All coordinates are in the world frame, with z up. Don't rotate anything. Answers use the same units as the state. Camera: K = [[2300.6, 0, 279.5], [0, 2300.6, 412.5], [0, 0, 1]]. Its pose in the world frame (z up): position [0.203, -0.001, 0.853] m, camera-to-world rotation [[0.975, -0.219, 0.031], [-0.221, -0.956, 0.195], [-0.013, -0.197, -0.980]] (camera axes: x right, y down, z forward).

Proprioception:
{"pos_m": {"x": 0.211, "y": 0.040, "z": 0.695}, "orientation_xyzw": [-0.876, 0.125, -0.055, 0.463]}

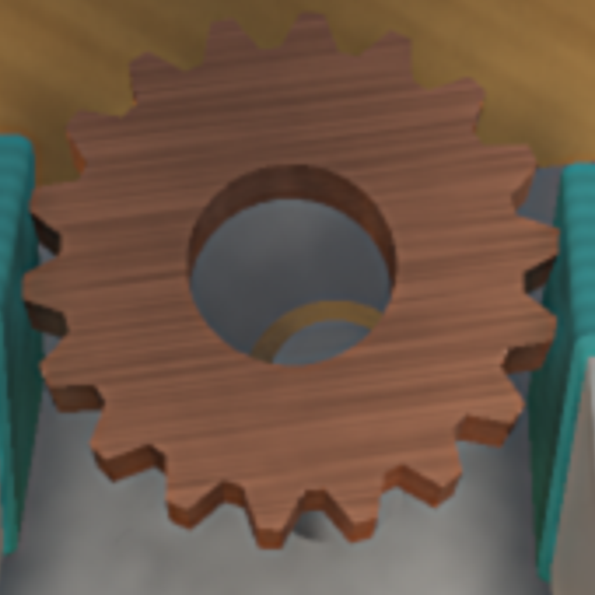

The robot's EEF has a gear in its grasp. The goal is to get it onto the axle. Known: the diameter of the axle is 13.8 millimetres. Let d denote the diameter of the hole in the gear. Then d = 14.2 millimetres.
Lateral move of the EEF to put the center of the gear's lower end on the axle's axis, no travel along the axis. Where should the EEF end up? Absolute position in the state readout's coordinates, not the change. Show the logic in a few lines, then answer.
Now at {"x": 0.211, "y": 0.040, "z": 0.695}
Move by {"x": 0.002, "y": -0.005, "z": 0.000}
x: 0.211 + 0.002 = 0.213
y: 0.040 - 0.005 = 0.035
z: 0.695 + 0.000 = 0.695
Final answer: {"x": 0.213, "y": 0.035, "z": 0.695}
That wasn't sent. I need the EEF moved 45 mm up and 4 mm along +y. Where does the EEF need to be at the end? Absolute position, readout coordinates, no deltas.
{"x": 0.211, "y": 0.044, "z": 0.740}
